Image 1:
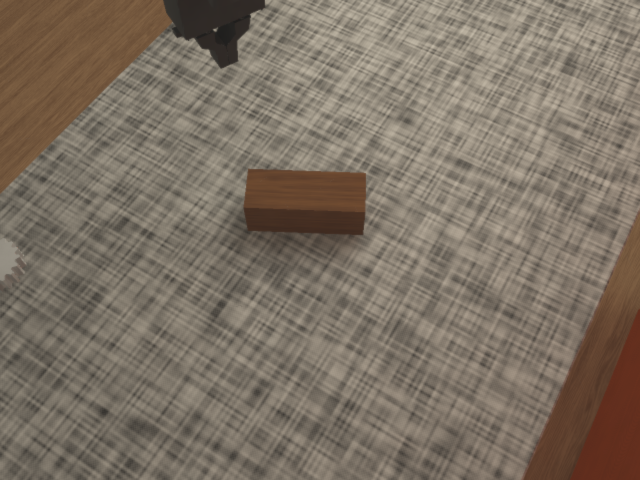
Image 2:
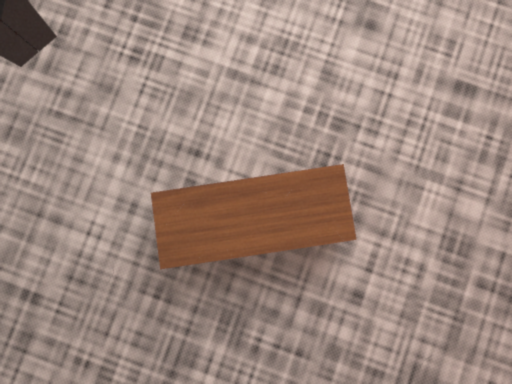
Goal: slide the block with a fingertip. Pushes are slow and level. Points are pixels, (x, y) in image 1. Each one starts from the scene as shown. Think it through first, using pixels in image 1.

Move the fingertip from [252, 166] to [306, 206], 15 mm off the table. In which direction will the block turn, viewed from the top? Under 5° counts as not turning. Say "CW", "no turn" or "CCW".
Center of mass: [306, 202]
The line of the push goes through the center of mass.
The fingertip meets that side 51° from head-on, so it slides along it, and the force ends up right of the center of mass.
That turns it counterclockwise.
Answer: CCW

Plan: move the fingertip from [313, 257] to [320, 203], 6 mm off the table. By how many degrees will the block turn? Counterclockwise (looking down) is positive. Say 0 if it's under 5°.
Center of mass: [306, 202]
Looking along the push, its line passes 14 mm right of the center of mass.
Pushing on the right turns it counterclockwise.
Answer: 34
